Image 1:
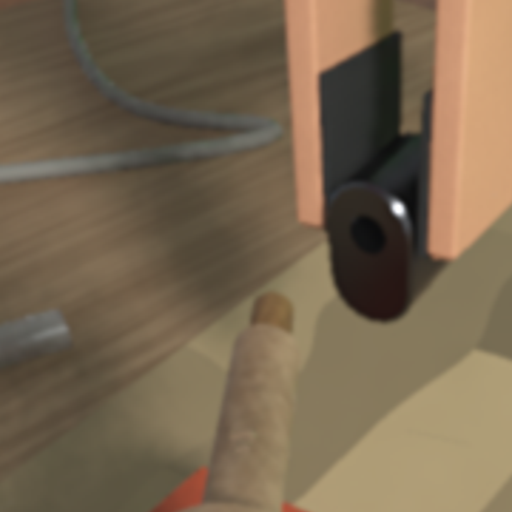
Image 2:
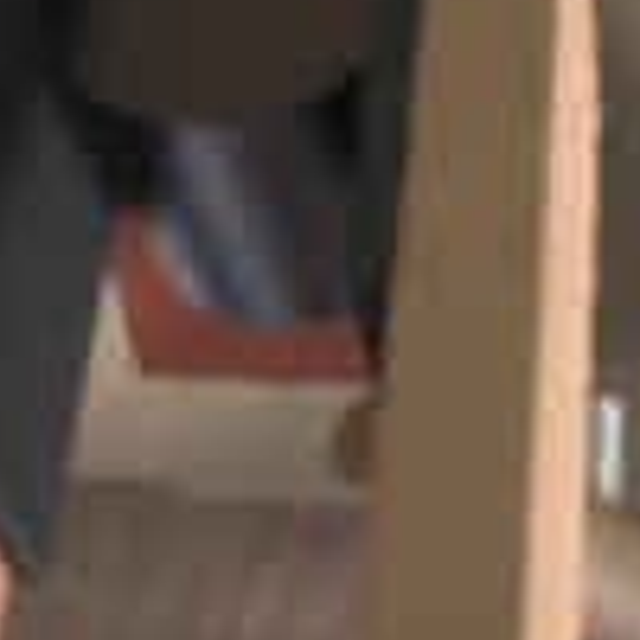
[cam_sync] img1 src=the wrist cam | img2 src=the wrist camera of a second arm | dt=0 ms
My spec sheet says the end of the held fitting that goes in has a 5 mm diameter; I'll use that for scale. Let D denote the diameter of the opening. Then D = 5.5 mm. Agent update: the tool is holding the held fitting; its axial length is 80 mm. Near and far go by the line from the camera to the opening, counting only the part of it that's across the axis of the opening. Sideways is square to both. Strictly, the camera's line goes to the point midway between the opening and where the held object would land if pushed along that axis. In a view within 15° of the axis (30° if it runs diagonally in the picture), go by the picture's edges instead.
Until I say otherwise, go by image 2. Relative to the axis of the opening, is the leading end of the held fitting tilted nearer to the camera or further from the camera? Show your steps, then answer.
Leading end at (370, 436)
20 mm back along its center line: (564, 554)
If it were straight, that would be at (414, 562)
The difference has a component of 60.1 px nearer to the camera
At about 17.21 px/mm, that's 60.1 / 17.21 = 3.5 mm
Its tail end leans asin(3.5 / 20) = 10° that way, so its leading end points further from the camera
So: further
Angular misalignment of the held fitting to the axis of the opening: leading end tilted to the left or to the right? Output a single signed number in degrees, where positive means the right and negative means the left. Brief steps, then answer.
Leading end at (370, 436)
20 mm back along its center line: (564, 554)
If it were straight, that would be at (414, 562)
The difference has a component of 143.5 px to the right
At about 17.89 px/mm, that's 143.5 / 17.89 = 8.0 mm
Its tail end leans asin(8.0 / 20) = 24° that way, so its leading end points to the left
So: -24
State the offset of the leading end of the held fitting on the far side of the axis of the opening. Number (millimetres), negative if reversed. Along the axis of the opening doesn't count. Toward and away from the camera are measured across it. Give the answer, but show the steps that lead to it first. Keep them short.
Image 2: leading end at (370, 436), opening at (306, 177)
Image 1: leading end at (273, 309), opening at (368, 235)
Let g be the gap along the axis, d the offset away from image 2's camera, and s the offset to the right in image 2
s ≈ -1.0 mm
In image 2 it looks 13.2 mm out along the axis: 0.48 g - 0.88 d - 0.01 s = 13.2
In image 1 it looks 14.0 mm out along the axis: 0.63 g + 0.73 d - 0.26 s = 14.0
Solving: g = 24.0 mm, d = -1.9 mm
So: -1.9
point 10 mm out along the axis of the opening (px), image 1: (332, 270)
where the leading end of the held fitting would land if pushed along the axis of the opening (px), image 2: (296, 224)
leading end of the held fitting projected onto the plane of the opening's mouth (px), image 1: (366, 219)
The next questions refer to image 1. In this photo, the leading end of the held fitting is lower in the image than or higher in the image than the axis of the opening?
higher
